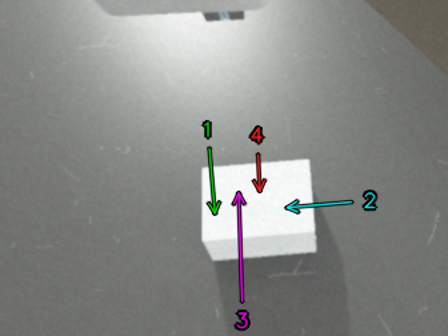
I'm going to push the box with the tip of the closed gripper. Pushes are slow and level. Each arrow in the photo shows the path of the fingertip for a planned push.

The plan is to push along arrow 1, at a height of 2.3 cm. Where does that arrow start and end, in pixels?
From (209, 148) to (214, 213)

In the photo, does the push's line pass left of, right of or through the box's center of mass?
Left of it

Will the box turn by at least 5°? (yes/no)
yes
